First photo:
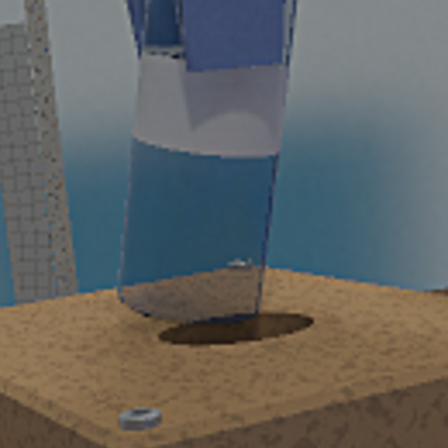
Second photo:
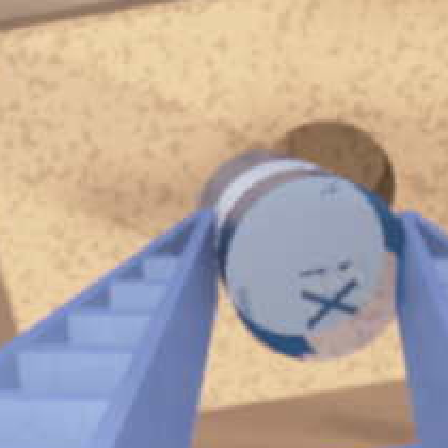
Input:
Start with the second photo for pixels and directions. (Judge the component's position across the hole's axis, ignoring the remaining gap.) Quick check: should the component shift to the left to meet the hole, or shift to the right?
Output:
It should shift to the right.
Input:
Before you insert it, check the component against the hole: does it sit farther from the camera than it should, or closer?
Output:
Farther
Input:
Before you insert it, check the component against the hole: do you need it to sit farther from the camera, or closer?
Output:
Closer
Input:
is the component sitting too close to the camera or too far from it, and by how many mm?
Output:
too far from the camera, 5.3 mm
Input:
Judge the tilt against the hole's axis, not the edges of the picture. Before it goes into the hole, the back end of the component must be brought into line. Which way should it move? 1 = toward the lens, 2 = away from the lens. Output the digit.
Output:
2
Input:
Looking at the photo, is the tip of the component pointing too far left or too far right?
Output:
It's pointing too far left.
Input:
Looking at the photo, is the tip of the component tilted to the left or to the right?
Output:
To the left.
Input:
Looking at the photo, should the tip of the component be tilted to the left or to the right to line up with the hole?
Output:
To the right.
